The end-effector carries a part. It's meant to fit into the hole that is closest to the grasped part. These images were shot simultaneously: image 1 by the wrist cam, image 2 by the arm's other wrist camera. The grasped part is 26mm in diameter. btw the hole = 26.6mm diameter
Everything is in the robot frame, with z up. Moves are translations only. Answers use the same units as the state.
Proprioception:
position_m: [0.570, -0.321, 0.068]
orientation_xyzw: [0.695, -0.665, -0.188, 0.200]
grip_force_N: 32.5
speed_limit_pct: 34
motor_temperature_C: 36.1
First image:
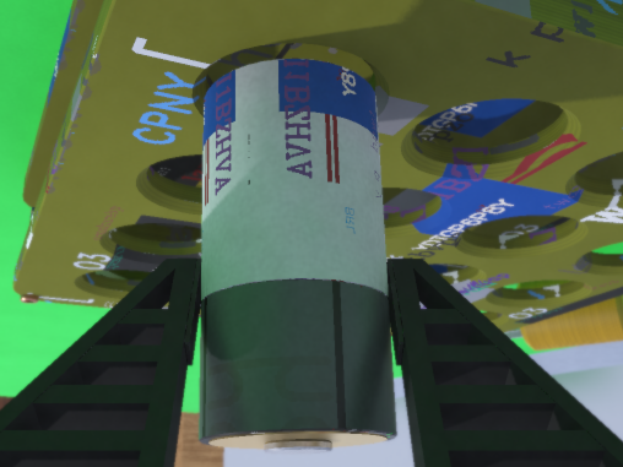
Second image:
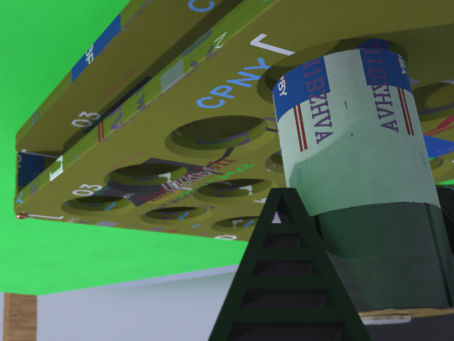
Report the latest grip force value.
32.5 N

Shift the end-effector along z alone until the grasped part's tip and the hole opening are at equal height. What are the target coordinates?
[0.570, -0.321, 0.066]
